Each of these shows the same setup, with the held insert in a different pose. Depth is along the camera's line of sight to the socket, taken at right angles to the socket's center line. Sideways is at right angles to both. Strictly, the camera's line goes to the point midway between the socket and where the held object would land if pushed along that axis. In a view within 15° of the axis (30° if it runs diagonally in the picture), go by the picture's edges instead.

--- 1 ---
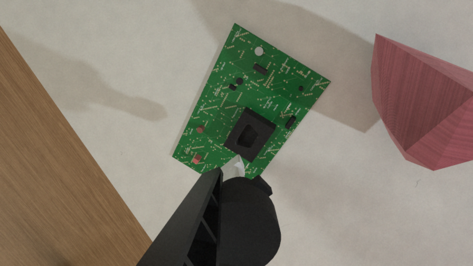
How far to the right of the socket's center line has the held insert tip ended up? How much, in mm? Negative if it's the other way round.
-0.4
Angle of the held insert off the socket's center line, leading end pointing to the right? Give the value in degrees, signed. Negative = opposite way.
-12

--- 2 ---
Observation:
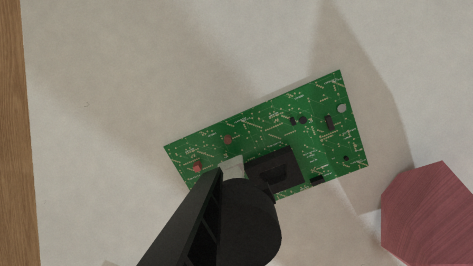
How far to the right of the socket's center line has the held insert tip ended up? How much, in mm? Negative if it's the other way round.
-28.5
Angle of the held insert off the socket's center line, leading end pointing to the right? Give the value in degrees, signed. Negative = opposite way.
0

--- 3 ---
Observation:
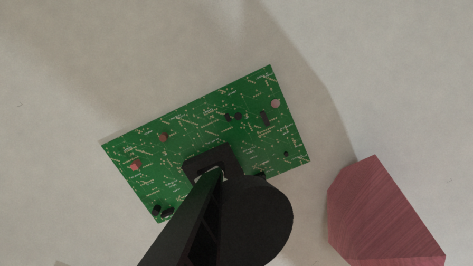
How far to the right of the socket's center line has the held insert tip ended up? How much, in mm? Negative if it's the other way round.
-2.5
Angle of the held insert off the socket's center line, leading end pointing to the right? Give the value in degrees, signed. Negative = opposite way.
-20

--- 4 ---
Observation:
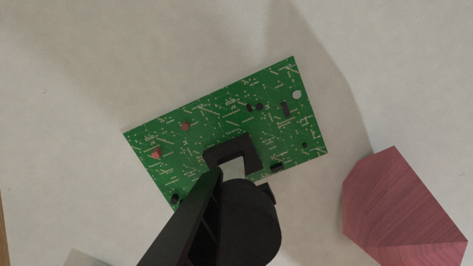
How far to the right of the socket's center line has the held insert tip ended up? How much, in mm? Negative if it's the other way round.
0.0
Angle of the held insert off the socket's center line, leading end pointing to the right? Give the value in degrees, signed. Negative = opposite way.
0

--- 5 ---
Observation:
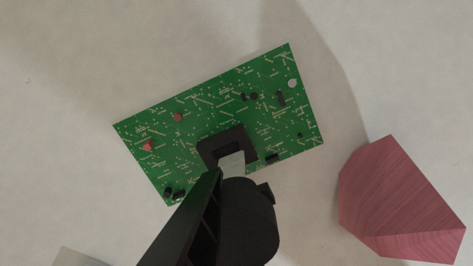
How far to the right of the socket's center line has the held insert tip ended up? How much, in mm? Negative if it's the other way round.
4.1
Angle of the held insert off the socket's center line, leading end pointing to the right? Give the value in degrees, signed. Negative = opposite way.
3

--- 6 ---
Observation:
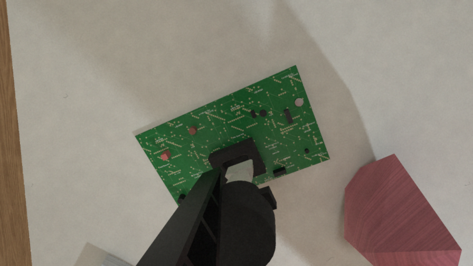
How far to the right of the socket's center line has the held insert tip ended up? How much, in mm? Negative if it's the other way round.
4.0
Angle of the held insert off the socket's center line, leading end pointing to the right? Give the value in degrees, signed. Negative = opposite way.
4

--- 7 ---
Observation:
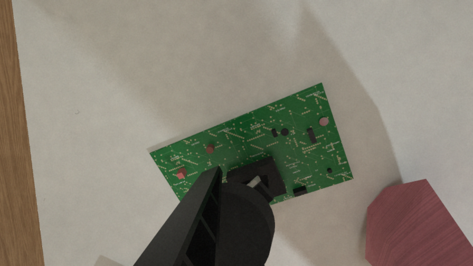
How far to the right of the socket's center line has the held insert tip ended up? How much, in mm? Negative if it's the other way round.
-2.0
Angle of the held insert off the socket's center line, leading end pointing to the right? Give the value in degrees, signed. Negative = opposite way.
11

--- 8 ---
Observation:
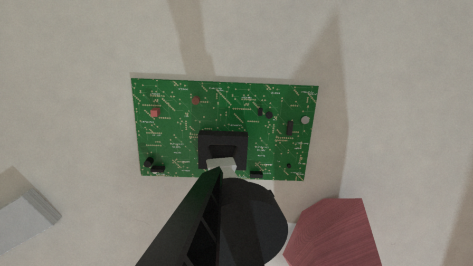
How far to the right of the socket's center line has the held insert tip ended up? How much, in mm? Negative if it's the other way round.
-1.0
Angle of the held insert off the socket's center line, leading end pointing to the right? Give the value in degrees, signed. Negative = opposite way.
-11
